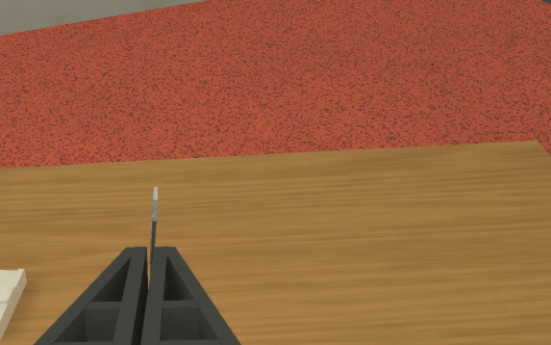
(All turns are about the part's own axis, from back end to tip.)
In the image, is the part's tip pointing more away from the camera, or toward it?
away

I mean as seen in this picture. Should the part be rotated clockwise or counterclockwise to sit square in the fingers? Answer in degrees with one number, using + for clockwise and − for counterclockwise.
-5

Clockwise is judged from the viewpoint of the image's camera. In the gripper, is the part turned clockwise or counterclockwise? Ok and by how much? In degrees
clockwise, 5°
